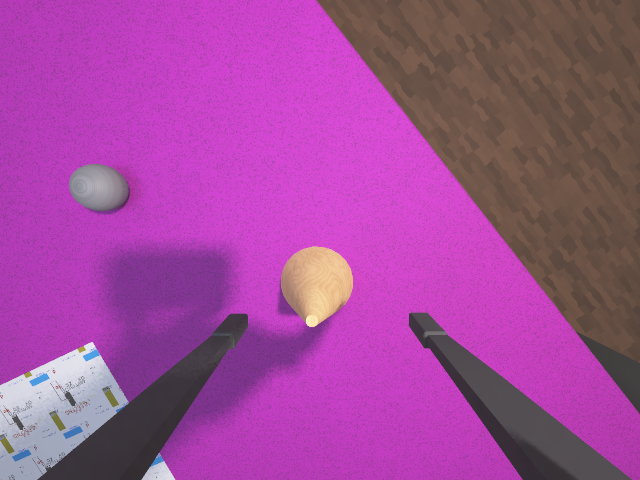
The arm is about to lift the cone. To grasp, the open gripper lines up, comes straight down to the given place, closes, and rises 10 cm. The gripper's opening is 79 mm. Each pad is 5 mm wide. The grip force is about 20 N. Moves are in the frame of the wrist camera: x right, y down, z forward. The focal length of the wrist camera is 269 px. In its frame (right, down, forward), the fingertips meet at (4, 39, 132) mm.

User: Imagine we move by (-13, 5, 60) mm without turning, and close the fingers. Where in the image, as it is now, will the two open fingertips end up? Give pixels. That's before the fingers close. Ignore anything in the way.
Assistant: (252, 301) and (362, 301)

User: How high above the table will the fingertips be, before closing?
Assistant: 61 mm

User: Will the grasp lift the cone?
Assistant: Yes.
